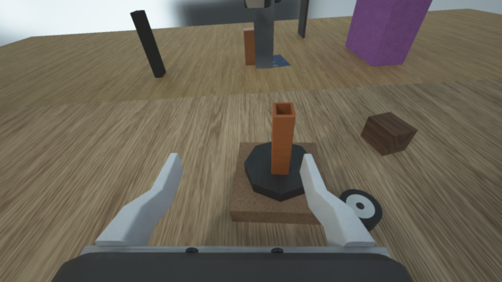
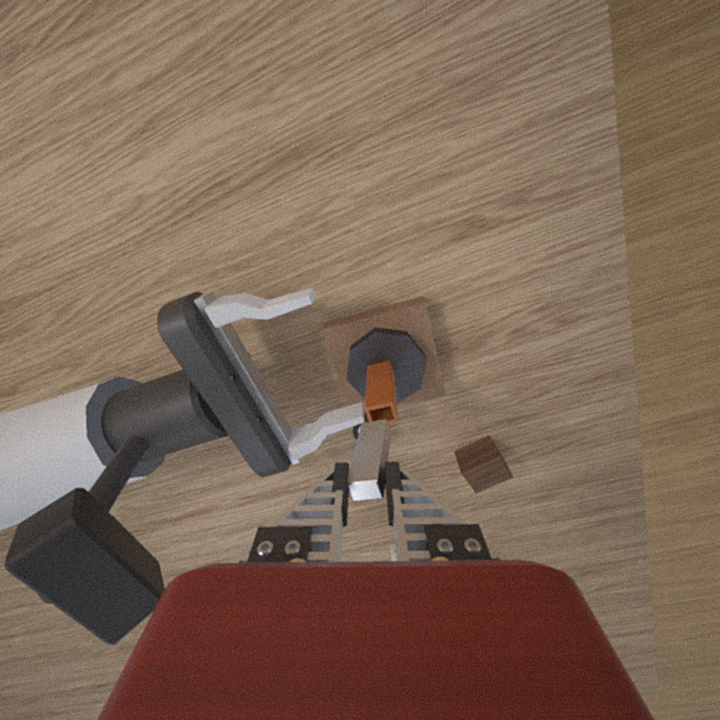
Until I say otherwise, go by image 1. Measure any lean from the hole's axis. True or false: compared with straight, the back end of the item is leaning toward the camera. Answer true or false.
true

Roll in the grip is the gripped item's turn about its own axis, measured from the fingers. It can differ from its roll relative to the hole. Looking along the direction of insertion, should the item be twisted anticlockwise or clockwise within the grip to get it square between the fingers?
clockwise

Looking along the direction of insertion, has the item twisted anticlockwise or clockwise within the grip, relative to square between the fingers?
anticlockwise

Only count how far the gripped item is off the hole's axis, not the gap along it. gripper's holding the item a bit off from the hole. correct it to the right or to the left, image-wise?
to the right

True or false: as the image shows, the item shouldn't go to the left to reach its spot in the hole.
True

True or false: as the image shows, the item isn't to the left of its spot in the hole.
False
